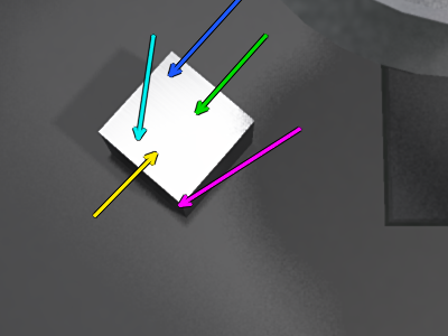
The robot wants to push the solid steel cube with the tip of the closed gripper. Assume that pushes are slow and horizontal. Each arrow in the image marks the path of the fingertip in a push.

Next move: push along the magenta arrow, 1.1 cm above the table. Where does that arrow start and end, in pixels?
From (299, 129) to (180, 205)

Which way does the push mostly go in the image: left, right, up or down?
left

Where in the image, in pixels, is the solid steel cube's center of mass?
(179, 137)

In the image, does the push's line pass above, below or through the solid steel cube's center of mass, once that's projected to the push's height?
Below it

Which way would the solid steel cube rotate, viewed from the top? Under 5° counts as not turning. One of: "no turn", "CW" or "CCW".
CW
